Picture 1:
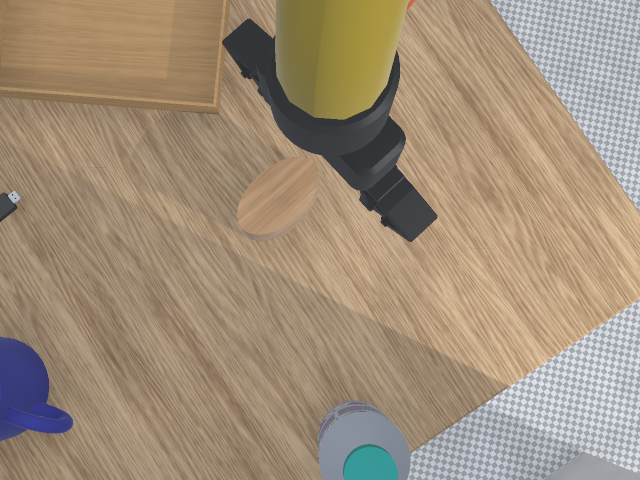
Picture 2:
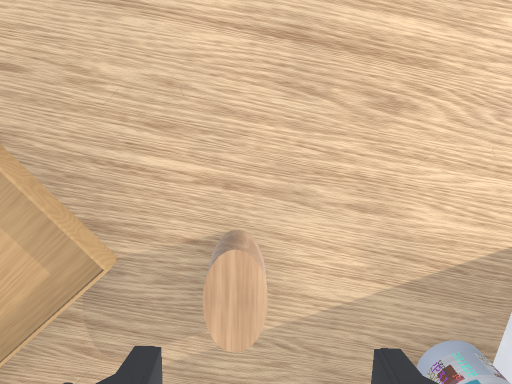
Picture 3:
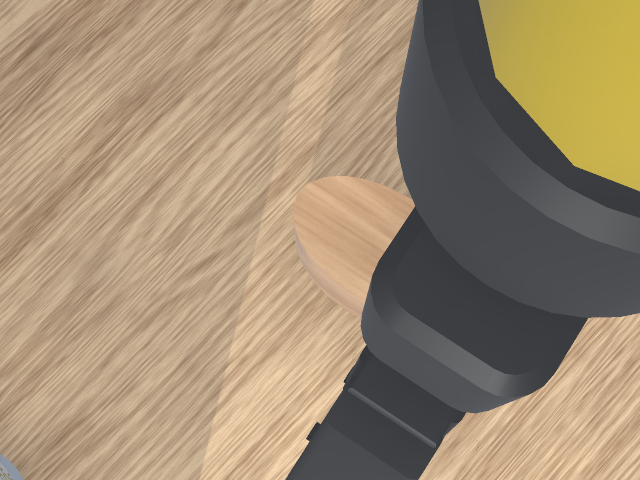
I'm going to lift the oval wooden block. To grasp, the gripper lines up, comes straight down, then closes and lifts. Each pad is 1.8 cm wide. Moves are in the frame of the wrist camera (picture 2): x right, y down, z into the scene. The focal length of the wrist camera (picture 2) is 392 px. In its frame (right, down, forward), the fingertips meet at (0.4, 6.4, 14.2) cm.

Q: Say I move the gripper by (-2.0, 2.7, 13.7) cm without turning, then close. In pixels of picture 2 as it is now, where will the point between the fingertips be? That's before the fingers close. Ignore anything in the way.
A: (234, 320)

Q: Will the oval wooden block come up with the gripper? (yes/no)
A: yes

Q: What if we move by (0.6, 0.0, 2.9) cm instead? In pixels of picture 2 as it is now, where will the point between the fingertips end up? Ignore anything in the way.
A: (278, 339)

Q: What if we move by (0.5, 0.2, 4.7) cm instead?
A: (275, 330)
